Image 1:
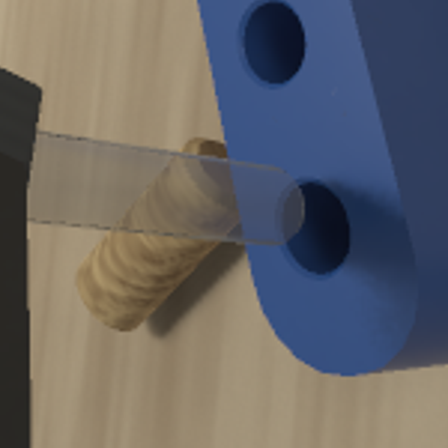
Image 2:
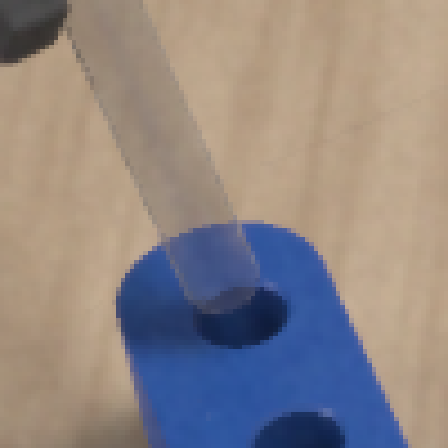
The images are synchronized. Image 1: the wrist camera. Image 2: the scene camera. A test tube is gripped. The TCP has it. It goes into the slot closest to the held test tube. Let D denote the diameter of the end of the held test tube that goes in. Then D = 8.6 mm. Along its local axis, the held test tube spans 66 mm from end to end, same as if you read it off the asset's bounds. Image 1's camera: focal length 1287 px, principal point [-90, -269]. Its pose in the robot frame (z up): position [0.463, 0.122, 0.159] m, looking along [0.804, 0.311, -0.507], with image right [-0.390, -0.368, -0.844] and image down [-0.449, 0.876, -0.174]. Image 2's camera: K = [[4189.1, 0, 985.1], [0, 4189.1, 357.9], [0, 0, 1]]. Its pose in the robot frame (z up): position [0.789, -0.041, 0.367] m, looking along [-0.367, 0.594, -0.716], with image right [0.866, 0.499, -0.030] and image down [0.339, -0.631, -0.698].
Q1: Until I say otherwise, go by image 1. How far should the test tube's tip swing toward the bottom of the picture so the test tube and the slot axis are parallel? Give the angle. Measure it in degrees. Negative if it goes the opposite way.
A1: -5
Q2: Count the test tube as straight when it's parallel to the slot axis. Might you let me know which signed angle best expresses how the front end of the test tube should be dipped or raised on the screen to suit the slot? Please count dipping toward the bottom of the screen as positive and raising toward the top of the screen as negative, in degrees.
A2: -5°
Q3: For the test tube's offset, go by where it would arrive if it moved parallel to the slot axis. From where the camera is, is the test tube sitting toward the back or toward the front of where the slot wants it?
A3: front
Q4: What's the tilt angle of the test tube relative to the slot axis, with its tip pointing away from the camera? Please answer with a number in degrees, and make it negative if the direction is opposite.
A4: 8
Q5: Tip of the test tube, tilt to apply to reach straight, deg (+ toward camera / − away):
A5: 8°
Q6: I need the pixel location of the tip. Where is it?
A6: [275, 206]
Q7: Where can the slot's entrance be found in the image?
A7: [311, 228]
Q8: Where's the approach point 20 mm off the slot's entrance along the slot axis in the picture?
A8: [186, 232]
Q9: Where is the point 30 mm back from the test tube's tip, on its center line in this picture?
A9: [96, 183]
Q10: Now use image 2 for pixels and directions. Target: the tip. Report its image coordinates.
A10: [224, 286]
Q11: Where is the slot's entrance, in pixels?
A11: [242, 313]
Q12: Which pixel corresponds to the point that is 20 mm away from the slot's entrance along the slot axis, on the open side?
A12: [214, 184]
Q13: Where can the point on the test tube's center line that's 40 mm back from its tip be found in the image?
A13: [118, 48]
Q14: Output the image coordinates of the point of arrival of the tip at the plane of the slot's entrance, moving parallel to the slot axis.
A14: [234, 330]
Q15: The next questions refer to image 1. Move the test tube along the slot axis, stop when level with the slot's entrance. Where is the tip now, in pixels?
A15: [317, 205]
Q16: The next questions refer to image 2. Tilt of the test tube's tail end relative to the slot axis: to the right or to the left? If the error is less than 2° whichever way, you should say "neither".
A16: left
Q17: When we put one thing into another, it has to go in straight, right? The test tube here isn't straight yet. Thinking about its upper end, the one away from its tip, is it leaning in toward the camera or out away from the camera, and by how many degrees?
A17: In toward the camera, 5 degrees.
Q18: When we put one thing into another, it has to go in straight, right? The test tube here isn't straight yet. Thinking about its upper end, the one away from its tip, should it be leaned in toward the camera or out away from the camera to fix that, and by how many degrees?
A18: Out away from the camera, 5 degrees.
